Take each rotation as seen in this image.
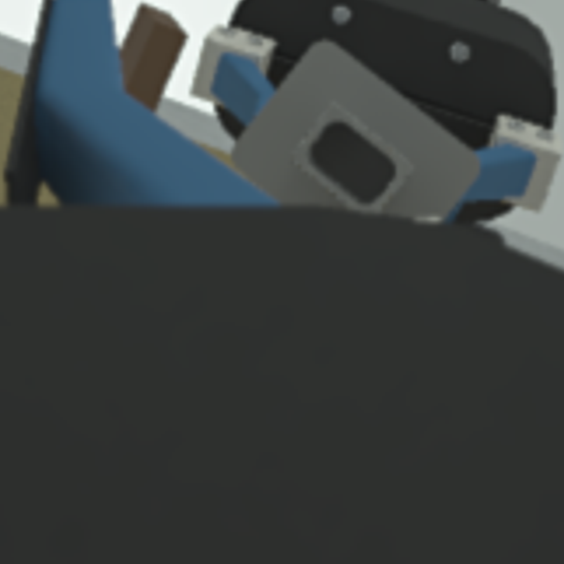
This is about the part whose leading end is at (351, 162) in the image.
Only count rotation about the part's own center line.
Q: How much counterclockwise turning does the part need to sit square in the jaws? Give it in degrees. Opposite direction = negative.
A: 20.3
